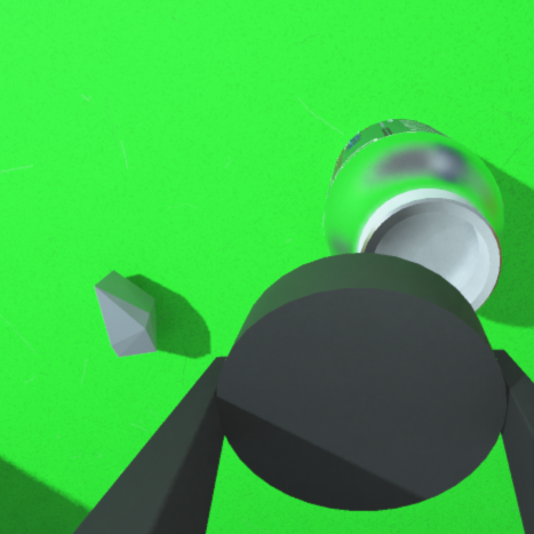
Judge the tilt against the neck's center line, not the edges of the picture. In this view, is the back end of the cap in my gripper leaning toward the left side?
Yes

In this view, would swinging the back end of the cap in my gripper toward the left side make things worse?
Yes

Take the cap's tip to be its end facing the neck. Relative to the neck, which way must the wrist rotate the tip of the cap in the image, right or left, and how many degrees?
Left, 2 degrees

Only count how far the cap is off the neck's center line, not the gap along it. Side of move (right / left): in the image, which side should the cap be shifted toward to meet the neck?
Right

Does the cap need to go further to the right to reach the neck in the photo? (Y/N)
Y

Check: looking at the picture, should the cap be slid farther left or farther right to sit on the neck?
Farther right
